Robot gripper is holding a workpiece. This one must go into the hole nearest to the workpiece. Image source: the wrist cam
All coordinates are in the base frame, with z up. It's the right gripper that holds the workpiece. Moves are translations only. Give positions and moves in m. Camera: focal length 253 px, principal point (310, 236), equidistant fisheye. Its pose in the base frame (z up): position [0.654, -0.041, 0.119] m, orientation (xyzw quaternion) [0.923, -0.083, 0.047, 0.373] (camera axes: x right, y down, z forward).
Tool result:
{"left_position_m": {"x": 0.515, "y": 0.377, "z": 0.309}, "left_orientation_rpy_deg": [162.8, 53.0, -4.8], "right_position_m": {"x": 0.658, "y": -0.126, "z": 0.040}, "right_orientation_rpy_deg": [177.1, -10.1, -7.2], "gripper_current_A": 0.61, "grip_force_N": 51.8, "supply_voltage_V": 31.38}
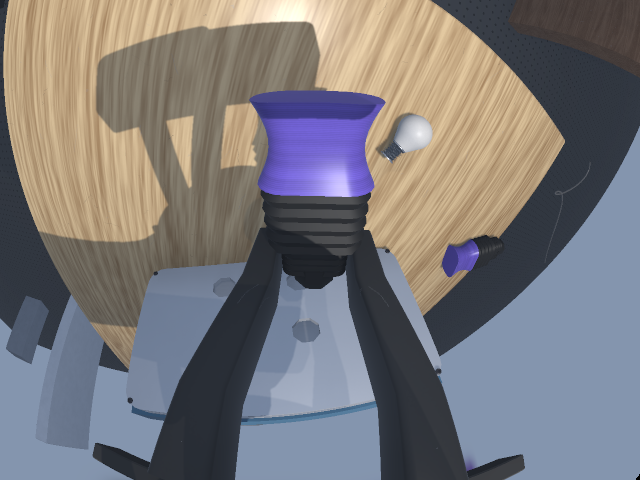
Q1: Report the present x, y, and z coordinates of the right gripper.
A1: {"x": 0.658, "y": -0.126, "z": 0.040}

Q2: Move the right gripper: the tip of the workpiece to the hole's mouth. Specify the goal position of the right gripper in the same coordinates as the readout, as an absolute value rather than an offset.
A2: {"x": 0.645, "y": -0.195, "z": 0.037}
